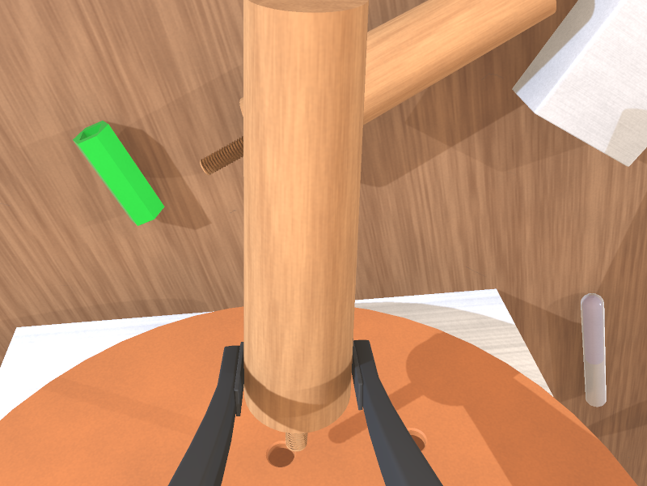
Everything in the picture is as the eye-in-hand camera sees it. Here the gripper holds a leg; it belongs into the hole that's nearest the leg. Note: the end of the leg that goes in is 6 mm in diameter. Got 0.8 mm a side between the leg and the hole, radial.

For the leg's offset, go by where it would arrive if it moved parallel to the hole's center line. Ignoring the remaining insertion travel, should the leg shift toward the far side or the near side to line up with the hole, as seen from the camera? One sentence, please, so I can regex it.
It should shift toward the far side.
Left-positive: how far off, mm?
-4.3 mm
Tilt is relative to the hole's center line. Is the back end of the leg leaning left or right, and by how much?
Right, 2°
